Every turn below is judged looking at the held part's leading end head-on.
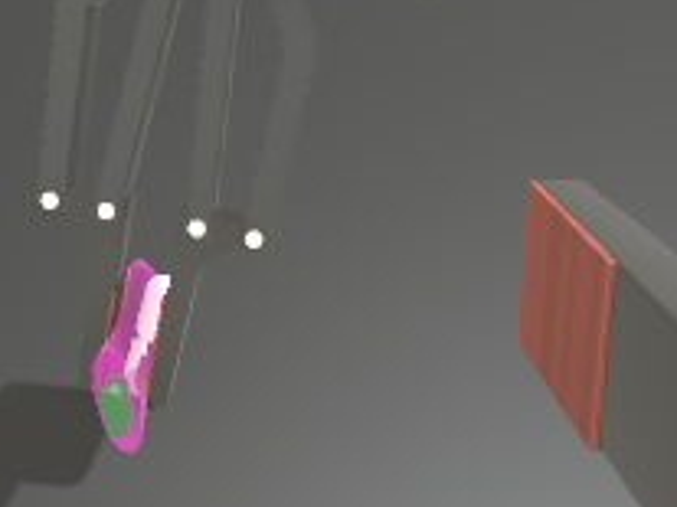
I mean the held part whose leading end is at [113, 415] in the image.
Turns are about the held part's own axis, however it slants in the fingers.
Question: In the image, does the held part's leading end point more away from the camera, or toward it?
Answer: toward
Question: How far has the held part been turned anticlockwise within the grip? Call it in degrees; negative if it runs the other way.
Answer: 19
